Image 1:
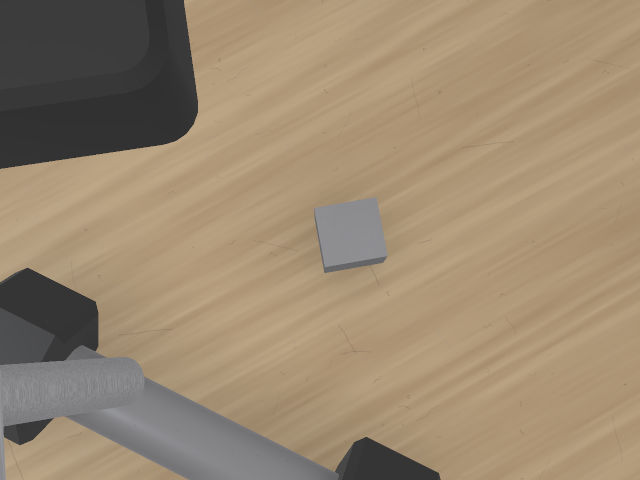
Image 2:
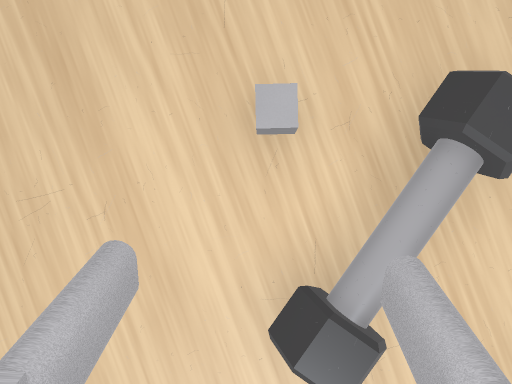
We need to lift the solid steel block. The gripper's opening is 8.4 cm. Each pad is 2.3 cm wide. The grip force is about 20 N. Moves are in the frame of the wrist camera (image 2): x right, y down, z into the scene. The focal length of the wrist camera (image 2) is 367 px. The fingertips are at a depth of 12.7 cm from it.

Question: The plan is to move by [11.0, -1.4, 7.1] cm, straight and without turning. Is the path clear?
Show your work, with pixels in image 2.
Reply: Path of the gripper's tip: [259, 276] to [462, 219]
Height above the table: 8.6 cm to 1.3 cm
After 12.0 cm, a finger hits the dumbbell at [369, 242].
Answer: No.

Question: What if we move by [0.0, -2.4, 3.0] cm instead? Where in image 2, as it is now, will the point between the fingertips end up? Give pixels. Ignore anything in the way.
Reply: [258, 203]

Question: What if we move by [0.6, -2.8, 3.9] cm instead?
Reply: [271, 193]
